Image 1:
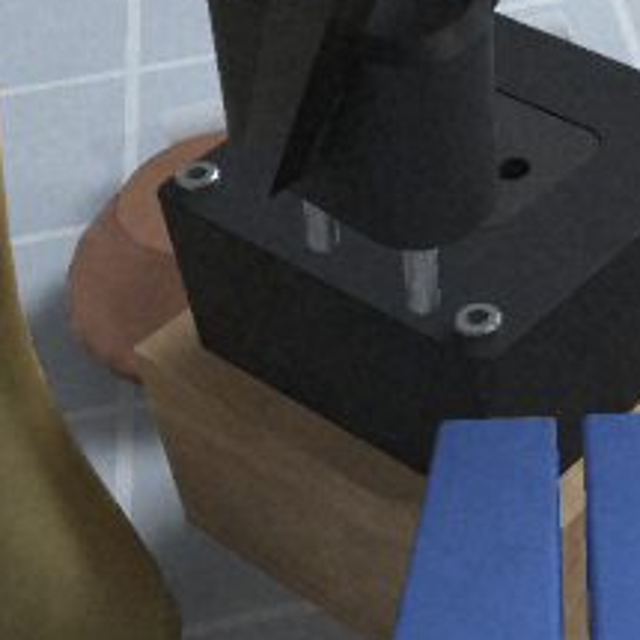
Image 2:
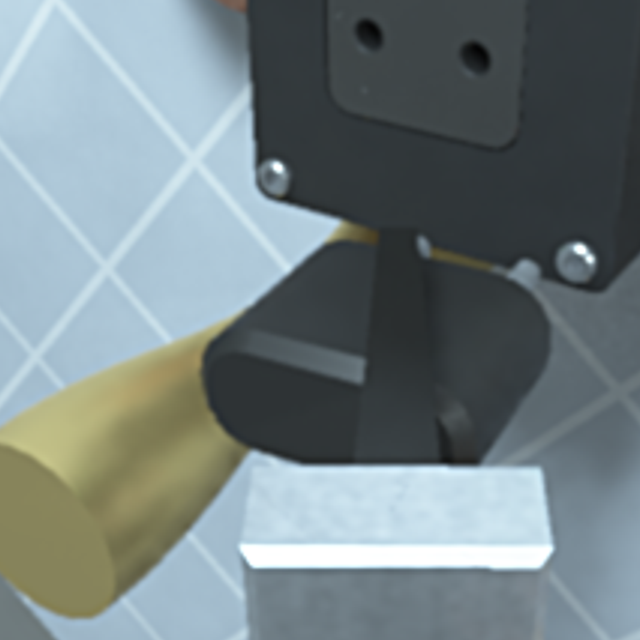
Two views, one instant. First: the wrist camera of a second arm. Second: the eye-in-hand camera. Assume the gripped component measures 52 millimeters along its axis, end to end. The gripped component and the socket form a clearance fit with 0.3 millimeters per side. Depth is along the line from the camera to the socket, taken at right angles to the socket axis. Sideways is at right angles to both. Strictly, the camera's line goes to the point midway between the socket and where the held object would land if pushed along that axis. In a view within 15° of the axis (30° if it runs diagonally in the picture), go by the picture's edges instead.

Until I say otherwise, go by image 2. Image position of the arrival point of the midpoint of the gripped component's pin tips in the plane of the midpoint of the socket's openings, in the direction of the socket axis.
[484, 249]
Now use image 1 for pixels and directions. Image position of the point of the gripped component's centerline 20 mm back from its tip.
[362, 164]
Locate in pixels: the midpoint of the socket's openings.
[465, 147]
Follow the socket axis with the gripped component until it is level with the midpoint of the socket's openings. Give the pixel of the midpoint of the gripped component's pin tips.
[377, 294]
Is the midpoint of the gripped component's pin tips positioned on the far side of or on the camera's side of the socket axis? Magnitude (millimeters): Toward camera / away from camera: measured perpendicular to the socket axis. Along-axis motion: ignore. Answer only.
30 mm to the camera's side
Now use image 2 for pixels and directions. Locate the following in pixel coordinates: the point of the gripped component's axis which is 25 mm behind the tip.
[409, 330]
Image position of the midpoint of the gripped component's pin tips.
[473, 259]
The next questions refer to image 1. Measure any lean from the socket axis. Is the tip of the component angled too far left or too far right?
Too far left
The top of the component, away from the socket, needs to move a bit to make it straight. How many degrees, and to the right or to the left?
4.9° to the left
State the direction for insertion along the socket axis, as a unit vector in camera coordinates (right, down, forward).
[0.06, 0.80, 0.60]
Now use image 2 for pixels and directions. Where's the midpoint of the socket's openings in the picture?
[420, 47]
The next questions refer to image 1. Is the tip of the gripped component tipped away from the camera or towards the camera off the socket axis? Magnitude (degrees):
4.3° away
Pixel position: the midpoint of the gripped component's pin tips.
[372, 273]
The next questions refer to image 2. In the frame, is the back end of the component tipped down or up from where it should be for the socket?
down
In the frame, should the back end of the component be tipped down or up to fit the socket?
up
